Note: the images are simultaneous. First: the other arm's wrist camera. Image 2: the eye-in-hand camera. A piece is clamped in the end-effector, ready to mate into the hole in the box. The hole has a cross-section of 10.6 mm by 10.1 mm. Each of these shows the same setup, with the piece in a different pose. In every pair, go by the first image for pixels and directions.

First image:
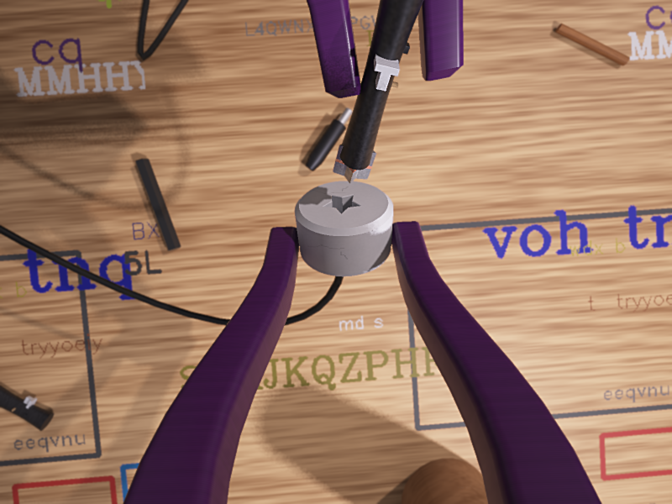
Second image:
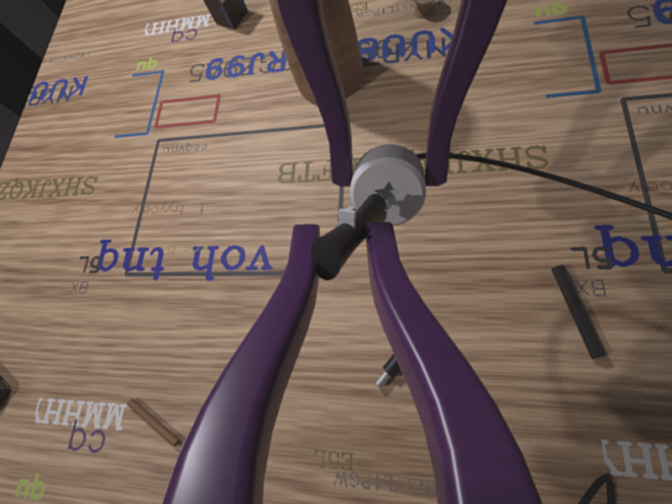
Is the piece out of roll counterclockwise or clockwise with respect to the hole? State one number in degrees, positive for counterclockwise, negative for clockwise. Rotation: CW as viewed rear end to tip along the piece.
0
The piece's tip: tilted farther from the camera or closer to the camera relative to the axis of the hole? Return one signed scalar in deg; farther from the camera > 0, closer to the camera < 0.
10
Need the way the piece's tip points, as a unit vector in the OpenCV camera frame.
[-0.21, 0.65, 0.73]

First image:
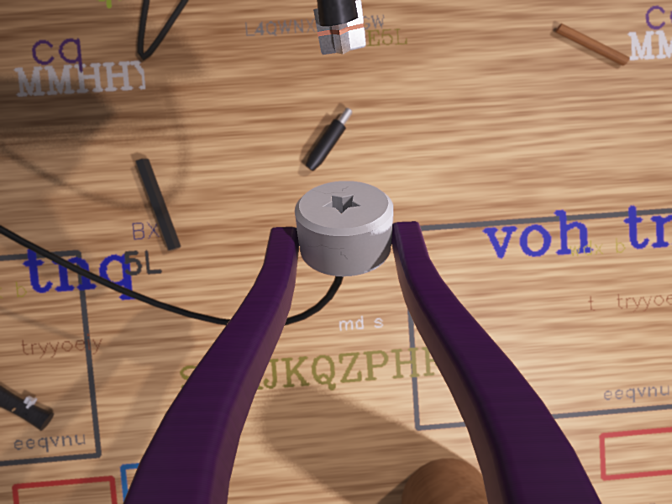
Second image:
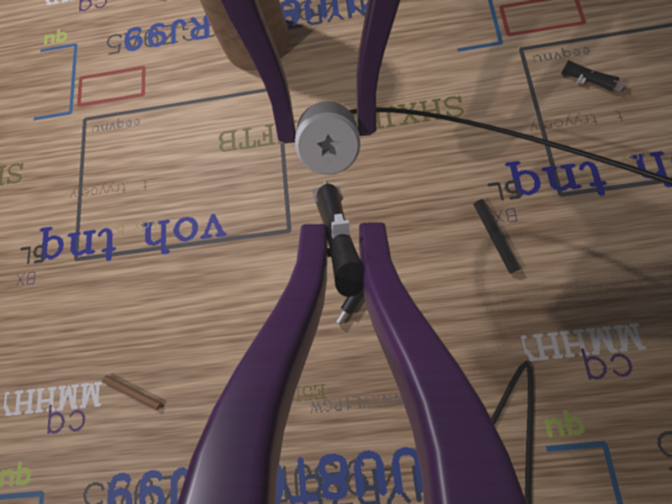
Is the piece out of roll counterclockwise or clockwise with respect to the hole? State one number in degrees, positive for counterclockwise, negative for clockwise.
0
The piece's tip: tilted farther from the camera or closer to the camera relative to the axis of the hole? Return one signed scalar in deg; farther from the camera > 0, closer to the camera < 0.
-1
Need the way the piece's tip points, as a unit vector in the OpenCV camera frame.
[0.17, 0.77, 0.61]

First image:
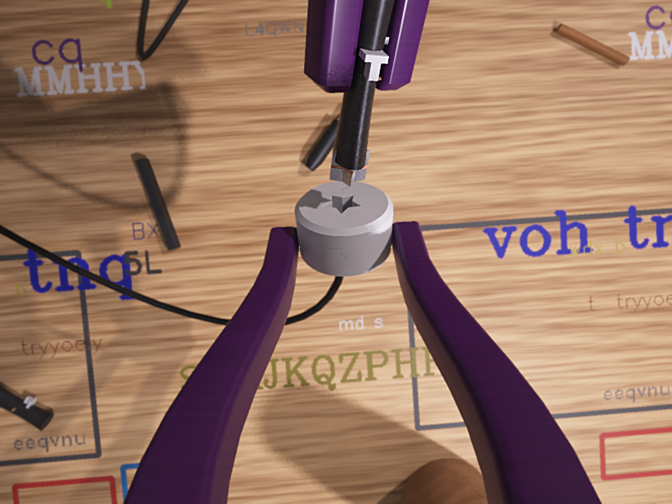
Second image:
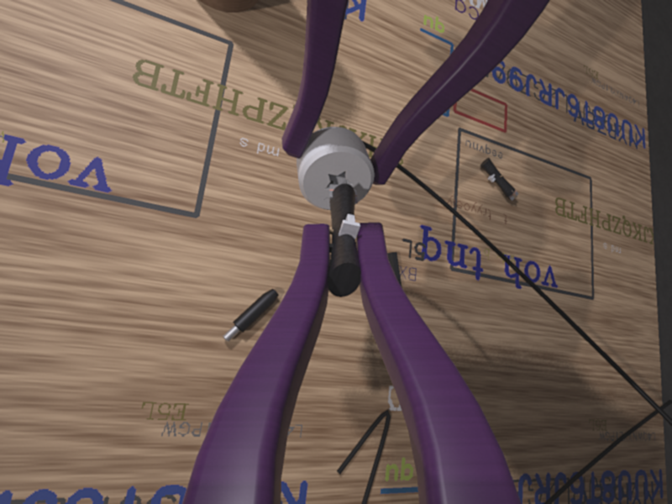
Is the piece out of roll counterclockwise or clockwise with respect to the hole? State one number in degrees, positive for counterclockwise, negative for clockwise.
14
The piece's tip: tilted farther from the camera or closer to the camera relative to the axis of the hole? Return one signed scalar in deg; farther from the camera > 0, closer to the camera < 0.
2
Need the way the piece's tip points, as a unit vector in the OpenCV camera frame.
[-0.12, 0.75, 0.65]

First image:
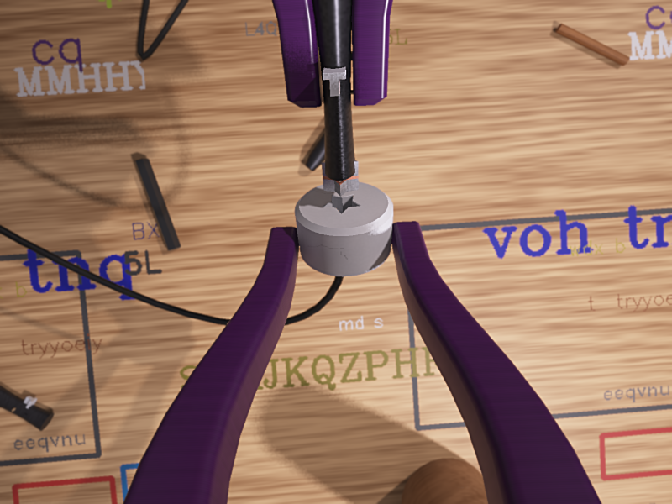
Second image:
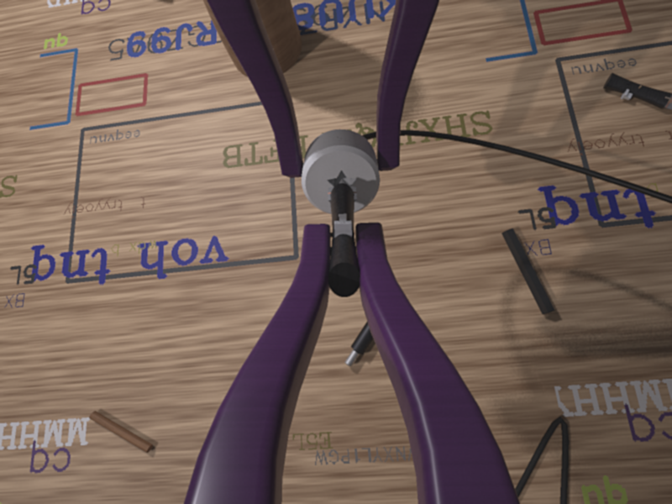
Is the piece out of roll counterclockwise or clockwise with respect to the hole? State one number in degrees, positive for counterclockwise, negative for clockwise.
0
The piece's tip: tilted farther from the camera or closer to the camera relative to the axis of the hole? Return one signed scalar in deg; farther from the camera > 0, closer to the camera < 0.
0
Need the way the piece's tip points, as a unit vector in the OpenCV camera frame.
[0.05, 0.78, 0.63]

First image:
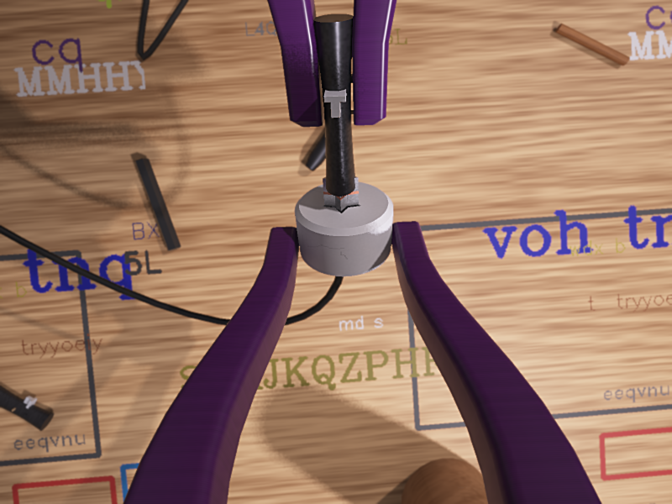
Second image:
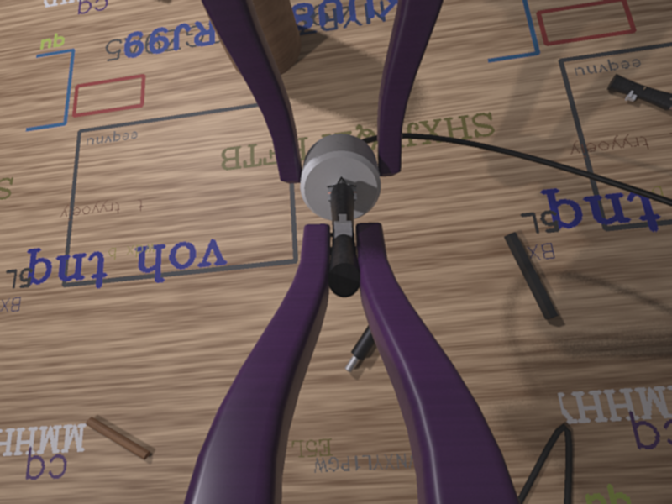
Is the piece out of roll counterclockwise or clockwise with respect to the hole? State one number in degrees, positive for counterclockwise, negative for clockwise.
0
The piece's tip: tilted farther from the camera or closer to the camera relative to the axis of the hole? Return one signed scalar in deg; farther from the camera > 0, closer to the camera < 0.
0
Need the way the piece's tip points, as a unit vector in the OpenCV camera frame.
[0.05, 0.78, 0.63]

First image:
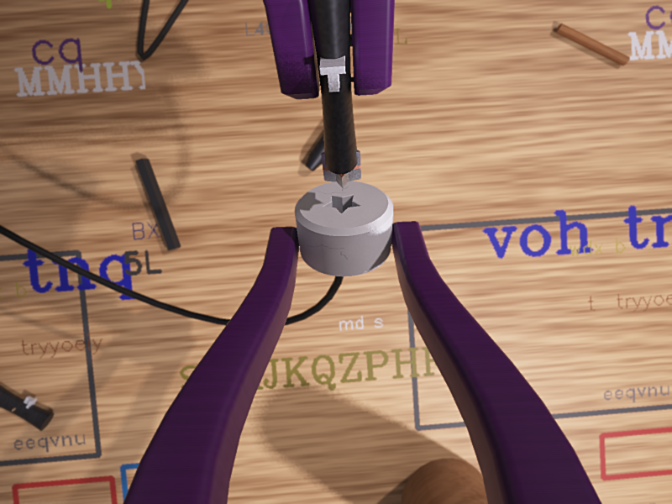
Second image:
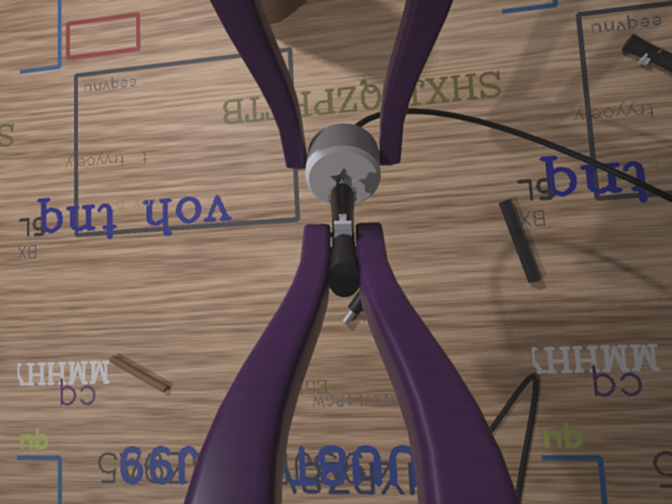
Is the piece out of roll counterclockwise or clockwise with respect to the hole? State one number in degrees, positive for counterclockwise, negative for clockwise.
1
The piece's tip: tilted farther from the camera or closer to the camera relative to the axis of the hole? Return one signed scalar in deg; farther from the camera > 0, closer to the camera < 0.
10
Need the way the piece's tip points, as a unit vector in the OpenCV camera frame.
[0.07, 0.65, 0.76]
